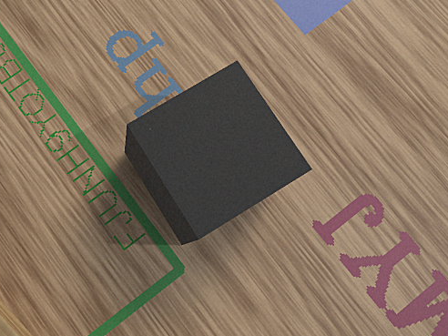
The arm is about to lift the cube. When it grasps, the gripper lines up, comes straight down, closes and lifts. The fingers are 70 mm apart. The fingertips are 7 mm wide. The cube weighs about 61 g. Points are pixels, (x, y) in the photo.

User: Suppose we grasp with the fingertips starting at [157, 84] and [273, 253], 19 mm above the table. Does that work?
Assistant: Yes
